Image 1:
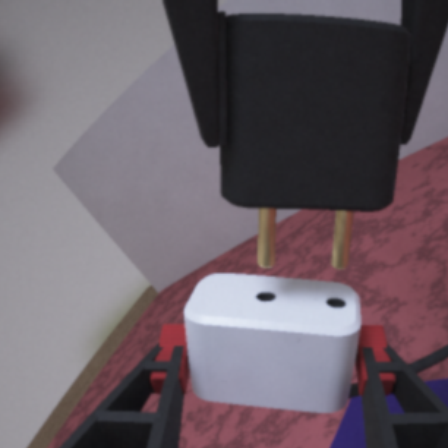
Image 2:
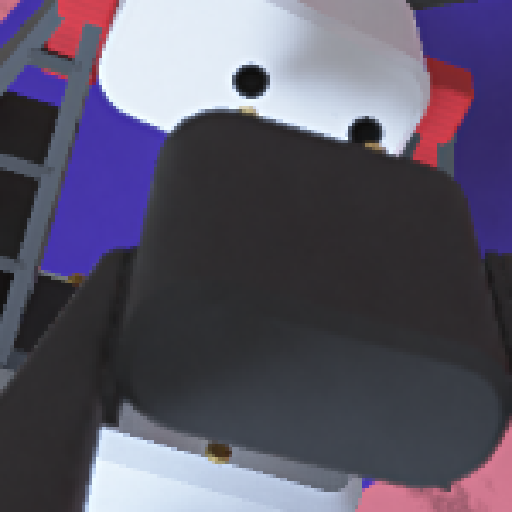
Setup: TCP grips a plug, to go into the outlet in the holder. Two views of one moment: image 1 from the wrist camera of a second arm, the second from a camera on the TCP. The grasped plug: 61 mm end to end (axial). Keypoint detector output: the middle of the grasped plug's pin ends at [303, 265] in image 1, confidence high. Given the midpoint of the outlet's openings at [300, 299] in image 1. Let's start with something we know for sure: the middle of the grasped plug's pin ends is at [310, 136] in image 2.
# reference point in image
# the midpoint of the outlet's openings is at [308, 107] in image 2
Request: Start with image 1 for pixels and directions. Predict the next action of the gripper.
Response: Turn the plug 9° clockwise, as seen from its back end. Then slide it straight in.

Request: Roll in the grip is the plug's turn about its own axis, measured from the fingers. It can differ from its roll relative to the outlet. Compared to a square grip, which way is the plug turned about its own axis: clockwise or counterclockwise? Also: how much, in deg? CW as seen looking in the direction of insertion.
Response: Clockwise, 17°
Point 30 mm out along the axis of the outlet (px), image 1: [307, 192]
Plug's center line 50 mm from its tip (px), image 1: [313, 67]
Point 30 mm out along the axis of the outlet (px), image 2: [311, 204]
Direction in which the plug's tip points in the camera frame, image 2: [-0.01, -0.52, 0.85]
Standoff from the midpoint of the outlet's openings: 10.2 mm
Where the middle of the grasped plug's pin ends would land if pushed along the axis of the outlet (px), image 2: [309, 107]
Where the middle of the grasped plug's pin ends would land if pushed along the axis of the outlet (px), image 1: [301, 299]
